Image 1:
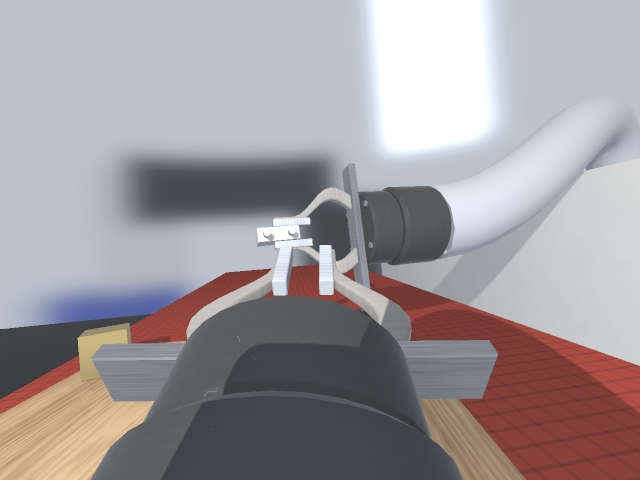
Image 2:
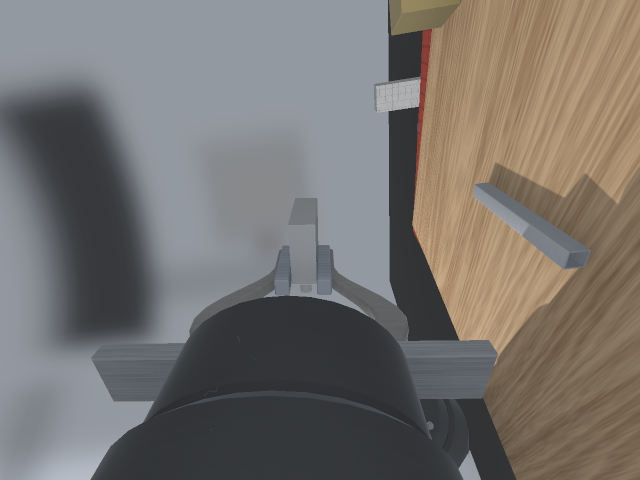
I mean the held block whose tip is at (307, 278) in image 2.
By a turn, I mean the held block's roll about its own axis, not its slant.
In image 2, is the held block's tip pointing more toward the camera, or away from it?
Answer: away
